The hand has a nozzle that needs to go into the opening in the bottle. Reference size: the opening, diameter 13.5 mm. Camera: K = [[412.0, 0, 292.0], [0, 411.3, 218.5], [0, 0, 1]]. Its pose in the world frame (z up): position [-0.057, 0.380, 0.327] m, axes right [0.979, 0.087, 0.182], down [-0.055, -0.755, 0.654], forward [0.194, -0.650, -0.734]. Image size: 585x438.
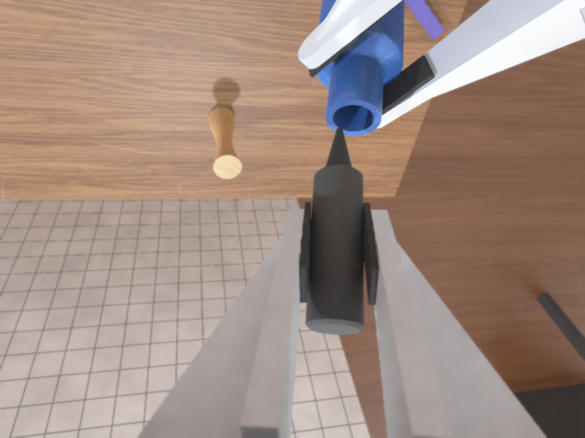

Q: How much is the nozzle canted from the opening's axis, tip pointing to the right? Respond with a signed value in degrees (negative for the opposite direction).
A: -3
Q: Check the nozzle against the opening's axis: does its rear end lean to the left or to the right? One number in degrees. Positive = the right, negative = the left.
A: 3
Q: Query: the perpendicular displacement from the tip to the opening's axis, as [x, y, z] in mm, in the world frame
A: [3.8, 0.7, 1.4]
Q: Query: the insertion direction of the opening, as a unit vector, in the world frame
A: [0.25, 0.42, -0.87]
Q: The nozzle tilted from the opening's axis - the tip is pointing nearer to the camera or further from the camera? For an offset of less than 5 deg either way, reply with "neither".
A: neither
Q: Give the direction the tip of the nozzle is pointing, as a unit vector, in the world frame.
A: [0.20, 0.40, -0.89]
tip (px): (339,128)
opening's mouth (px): (353,118)
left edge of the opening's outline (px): (332,117)
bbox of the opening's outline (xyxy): [332, 105, 374, 131]
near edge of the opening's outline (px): (354,105)
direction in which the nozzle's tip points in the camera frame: [0.07, -0.90, 0.44]
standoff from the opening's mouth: 4.2 mm
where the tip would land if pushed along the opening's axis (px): (340,118)
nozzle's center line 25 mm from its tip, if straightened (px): (333,195)
